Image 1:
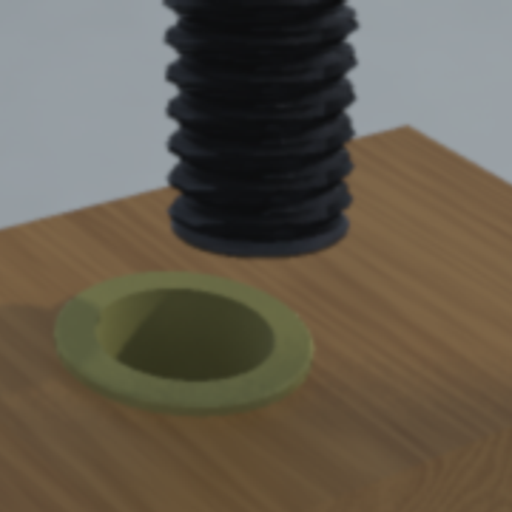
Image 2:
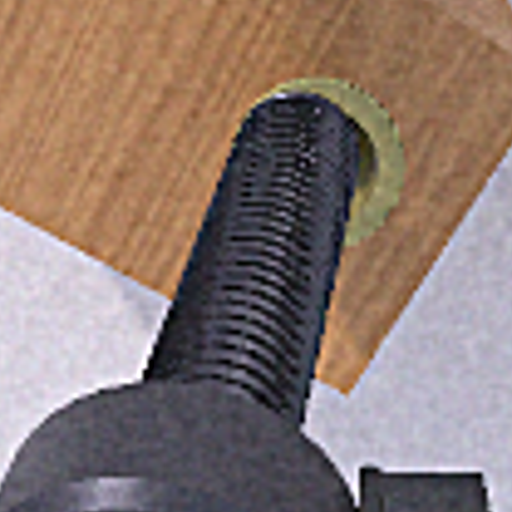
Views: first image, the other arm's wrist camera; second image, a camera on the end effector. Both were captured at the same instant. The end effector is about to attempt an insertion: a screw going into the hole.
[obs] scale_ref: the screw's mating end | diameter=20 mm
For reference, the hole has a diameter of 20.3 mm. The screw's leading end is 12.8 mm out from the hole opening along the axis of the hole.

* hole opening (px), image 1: (185, 333)
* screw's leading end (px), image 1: (259, 231)
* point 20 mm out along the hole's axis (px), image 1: (196, 160)
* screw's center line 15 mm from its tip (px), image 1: (260, 83)
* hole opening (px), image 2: (317, 168)
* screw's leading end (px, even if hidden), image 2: (299, 148)
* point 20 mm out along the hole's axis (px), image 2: (317, 204)
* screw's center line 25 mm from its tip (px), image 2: (278, 217)
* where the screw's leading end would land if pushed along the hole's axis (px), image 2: (300, 127)
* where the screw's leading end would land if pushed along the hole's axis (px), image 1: (249, 337)

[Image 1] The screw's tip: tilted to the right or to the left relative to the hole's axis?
right

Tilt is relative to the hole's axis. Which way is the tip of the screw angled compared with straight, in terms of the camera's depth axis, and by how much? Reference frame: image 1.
Toward the camera, 8°

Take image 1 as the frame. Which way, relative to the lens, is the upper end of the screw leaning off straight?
Away from the lens

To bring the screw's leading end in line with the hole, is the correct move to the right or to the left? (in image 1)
left

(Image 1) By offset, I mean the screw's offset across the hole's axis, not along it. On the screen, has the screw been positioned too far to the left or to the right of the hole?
It has been positioned too far to the right.
